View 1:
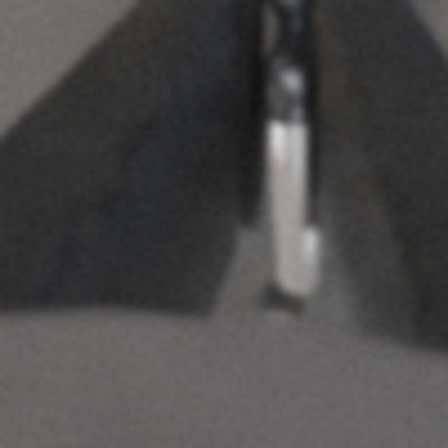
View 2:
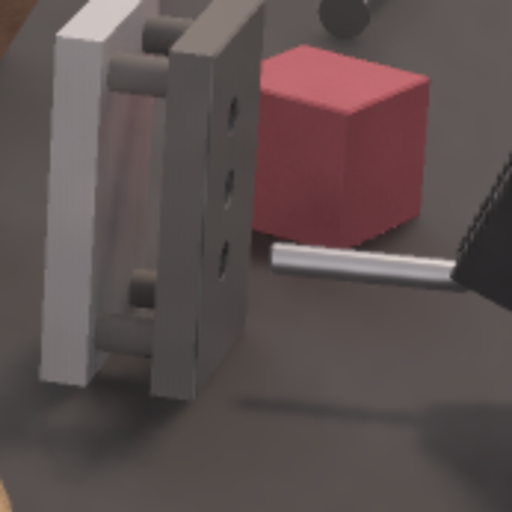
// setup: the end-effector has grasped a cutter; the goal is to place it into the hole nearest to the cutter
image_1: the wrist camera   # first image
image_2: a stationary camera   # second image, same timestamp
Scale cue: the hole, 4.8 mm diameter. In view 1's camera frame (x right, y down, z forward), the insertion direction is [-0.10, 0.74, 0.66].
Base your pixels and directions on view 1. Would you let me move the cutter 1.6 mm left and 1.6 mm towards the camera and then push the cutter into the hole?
Not yet. That move goes the wrong way. Swing the cutter's tail end 6 degrees right, pivoting on its leading end. Move the cutter 1.6 mm left and 1.6 mm away from the camera. Then slide it straight in.
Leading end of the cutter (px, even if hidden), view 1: (299, 278)
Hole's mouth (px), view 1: (280, 298)
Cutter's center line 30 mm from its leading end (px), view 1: (288, 70)
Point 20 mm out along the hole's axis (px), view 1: (295, 175)
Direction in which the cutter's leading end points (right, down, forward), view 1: [0.00, 0.75, 0.67]
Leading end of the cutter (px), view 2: (270, 258)
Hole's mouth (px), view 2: (224, 260)
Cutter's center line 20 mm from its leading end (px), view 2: (425, 273)
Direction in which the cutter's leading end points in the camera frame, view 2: [-0.99, -0.10, 0.04]
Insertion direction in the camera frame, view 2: [-0.98, -0.14, 0.14]
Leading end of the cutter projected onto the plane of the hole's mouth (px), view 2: (222, 251)
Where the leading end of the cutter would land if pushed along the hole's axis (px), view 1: (295, 314)
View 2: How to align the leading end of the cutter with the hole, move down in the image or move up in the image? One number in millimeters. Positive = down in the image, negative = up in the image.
1.2
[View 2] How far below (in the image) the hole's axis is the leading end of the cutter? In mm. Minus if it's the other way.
-1.2
